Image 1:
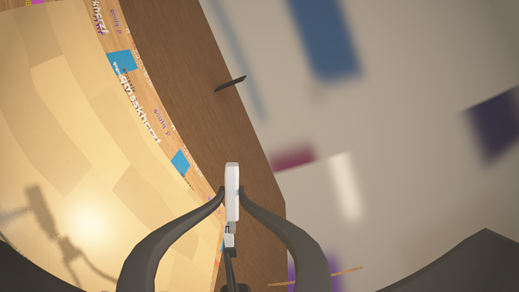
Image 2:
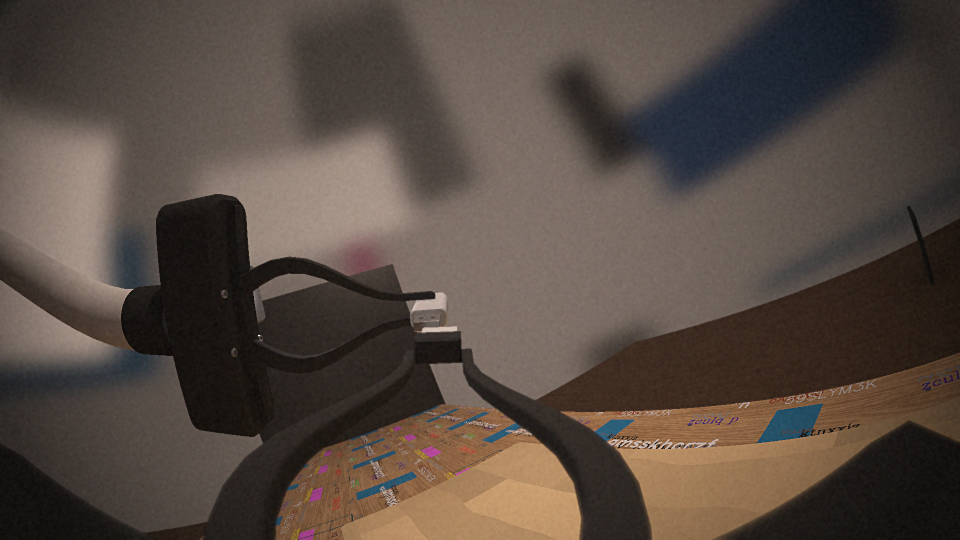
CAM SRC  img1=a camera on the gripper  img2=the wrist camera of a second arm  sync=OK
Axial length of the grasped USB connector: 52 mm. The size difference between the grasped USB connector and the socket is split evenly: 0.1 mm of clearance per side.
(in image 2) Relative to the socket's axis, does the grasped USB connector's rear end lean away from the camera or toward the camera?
Toward

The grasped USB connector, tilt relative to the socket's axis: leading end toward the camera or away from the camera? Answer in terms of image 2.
Away

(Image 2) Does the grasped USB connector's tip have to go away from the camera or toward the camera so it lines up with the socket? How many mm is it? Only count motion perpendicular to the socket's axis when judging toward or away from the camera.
Away, 2.0 mm

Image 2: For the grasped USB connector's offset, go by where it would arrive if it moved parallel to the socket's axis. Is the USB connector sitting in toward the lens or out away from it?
in

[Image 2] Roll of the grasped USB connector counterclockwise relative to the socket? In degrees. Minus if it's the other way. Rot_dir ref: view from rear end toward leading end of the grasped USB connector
-2.4

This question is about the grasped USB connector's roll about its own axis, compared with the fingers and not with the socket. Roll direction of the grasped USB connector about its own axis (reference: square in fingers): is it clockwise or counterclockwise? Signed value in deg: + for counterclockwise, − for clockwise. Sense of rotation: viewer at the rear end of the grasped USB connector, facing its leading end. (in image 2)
0.0
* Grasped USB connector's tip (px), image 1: (232, 230)
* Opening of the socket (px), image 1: (228, 229)
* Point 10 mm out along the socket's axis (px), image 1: (227, 218)
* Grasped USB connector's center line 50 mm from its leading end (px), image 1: (232, 167)
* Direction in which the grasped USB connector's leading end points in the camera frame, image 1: [-0.03, 1.00, 0.08]
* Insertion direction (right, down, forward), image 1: [0.02, 1.00, 0.08]
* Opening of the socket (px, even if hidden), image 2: (440, 335)
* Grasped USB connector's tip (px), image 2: (426, 326)
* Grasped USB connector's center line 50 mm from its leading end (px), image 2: (432, 301)
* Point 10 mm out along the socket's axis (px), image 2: (441, 329)
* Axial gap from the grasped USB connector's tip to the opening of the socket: 2.5 mm
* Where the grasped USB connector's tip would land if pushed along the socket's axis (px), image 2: (426, 327)
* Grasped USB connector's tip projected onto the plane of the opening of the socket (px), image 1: (232, 232)
